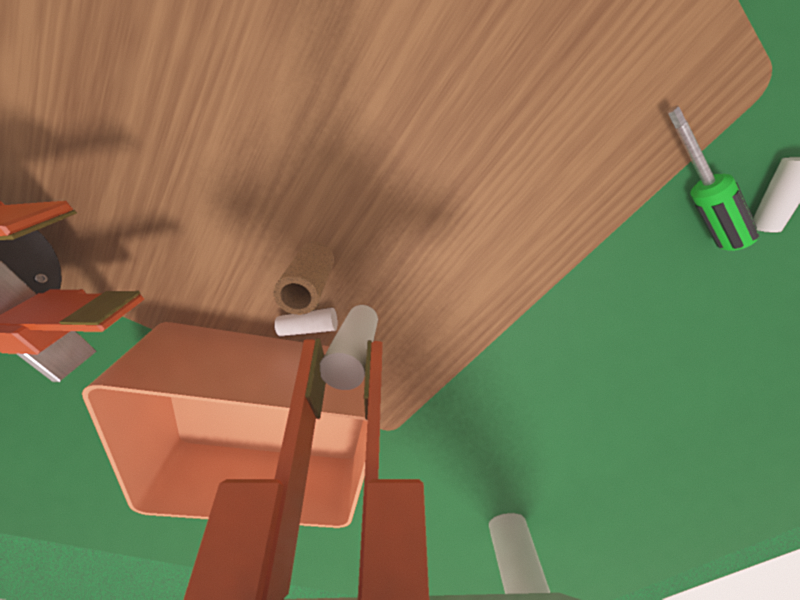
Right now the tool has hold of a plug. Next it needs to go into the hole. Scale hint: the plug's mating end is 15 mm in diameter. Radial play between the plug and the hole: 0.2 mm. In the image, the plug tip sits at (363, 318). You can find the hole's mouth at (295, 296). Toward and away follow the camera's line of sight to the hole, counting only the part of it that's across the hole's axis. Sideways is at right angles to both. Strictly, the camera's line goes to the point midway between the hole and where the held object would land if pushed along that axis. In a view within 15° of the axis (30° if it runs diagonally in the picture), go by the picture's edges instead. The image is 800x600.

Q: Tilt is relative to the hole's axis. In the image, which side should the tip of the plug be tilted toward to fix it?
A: Left

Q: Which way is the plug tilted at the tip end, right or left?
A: Right
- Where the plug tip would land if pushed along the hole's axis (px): (365, 299)
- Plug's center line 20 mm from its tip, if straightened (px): (359, 345)
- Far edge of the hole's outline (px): (292, 308)
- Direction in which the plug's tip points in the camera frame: [0.08, -0.41, 0.91]
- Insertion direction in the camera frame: [-0.03, -0.50, 0.86]

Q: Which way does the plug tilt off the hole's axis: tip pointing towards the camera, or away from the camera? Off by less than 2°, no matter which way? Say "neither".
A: Away
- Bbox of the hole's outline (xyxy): [280, 283, 311, 309]
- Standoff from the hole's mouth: 17 mm
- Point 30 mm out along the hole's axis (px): (277, 332)
